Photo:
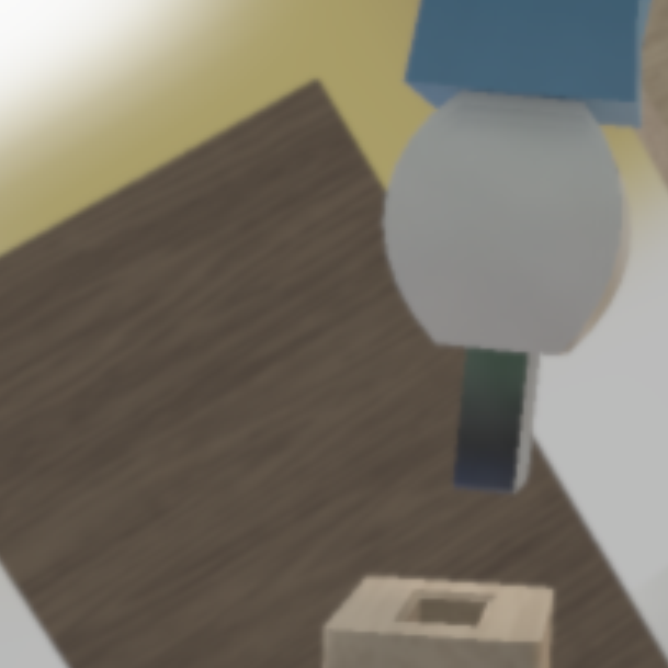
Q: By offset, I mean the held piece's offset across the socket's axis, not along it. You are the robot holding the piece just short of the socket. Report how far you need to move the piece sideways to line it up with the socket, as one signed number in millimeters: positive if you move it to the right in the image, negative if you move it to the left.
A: -2.2 mm
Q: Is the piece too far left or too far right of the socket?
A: right
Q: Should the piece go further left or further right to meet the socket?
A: left
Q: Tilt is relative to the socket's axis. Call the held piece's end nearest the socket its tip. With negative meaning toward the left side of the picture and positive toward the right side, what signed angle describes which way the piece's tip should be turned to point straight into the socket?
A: +3°
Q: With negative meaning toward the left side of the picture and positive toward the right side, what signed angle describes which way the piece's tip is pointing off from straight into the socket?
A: -3°
